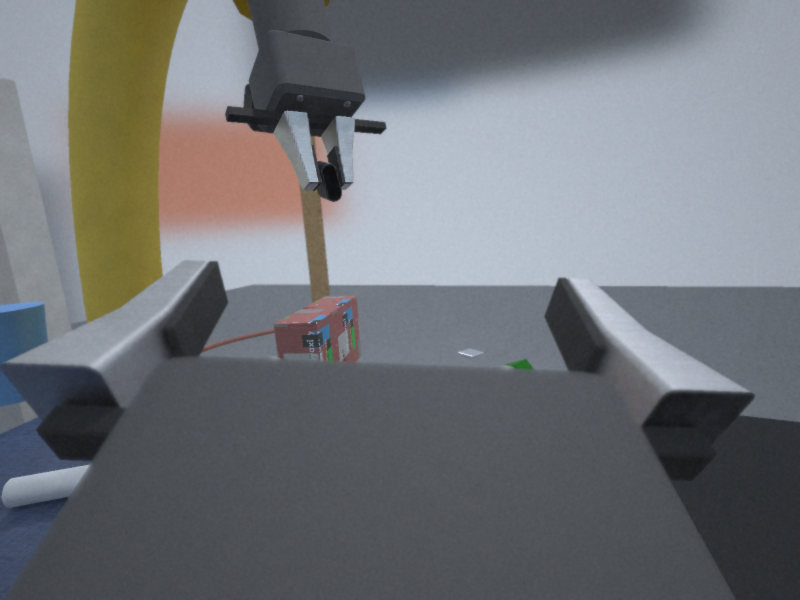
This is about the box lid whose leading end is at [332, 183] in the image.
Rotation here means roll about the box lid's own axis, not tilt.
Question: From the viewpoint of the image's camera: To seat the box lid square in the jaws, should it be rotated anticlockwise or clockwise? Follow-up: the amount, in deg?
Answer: 17.2° clockwise
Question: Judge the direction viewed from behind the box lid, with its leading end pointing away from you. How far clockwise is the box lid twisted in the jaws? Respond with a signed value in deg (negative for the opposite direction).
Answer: +17.2
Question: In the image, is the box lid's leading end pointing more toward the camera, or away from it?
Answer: toward
